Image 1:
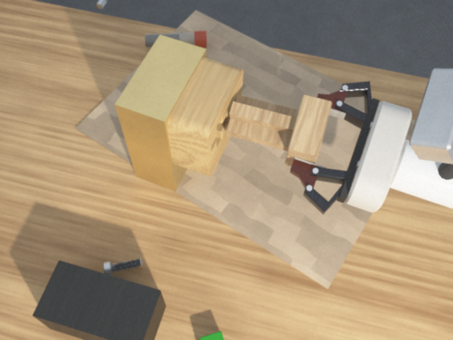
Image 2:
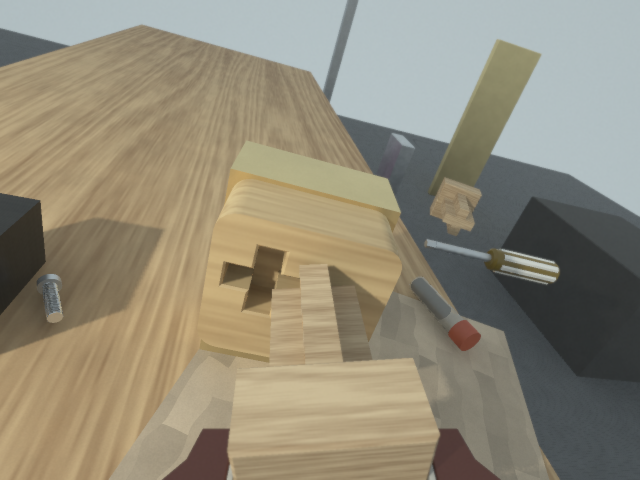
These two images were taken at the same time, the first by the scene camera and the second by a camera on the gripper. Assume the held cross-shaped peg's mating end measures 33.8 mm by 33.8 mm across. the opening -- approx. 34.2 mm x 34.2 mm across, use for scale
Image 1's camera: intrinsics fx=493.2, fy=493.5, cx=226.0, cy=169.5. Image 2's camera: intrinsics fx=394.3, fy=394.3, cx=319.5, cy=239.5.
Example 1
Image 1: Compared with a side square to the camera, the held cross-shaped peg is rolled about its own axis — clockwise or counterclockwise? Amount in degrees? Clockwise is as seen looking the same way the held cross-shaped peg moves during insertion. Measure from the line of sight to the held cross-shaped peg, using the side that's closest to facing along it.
19.7° clockwise
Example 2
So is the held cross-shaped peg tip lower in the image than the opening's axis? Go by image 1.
no
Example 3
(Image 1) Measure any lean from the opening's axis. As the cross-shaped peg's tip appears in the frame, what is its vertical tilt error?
Tip tilted down
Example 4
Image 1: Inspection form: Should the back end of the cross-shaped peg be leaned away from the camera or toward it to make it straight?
The back end should be leaned 3.2° toward the camera.
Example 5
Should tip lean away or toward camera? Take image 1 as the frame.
away
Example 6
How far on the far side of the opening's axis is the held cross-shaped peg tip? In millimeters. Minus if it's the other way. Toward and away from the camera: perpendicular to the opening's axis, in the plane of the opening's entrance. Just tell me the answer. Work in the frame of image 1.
11
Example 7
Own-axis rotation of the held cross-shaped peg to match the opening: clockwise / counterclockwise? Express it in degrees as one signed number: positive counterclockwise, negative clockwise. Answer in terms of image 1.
-15.6
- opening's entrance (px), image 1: [219, 133]
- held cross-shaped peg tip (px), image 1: [232, 114]
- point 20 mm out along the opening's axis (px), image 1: [242, 141]
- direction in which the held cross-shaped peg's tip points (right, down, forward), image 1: [-0.96, -0.26, 0.13]
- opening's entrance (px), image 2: [264, 283]
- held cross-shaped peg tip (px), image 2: [313, 297]
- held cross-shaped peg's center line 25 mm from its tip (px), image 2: [318, 342]
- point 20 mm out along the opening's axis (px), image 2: [257, 315]
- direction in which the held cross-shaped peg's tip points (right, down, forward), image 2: [-0.08, -0.53, 0.84]
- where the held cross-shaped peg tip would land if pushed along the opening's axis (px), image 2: [313, 293]
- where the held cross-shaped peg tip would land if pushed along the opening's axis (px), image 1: [229, 113]
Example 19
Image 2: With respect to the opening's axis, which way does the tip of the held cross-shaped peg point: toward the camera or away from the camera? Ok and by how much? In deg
1.2° toward
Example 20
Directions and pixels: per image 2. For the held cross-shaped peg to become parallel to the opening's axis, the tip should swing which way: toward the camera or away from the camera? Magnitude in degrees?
1.2° away
